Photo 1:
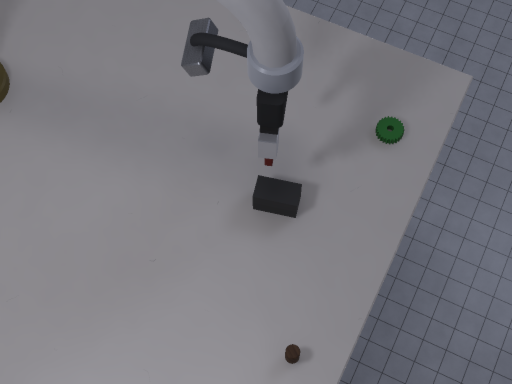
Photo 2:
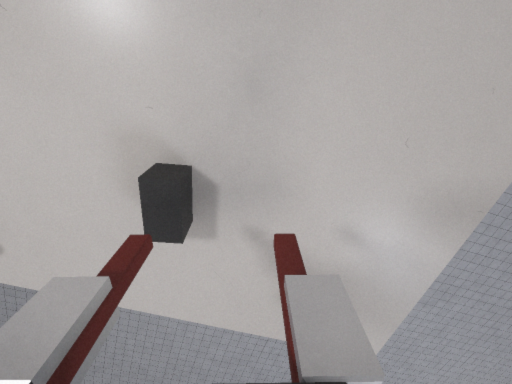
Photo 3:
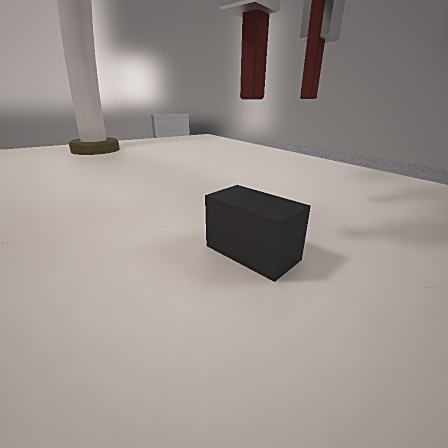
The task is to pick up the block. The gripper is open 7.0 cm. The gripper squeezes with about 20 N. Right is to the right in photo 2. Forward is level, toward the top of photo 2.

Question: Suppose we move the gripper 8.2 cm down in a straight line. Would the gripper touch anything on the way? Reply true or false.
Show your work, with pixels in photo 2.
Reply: Path of the gripper's tip: (213, 240) to (226, 186)
Height above the table: 9.6 cm to 1.4 cm
After 5.8 cm, a finger hits the block at (166, 202).
Answer: true
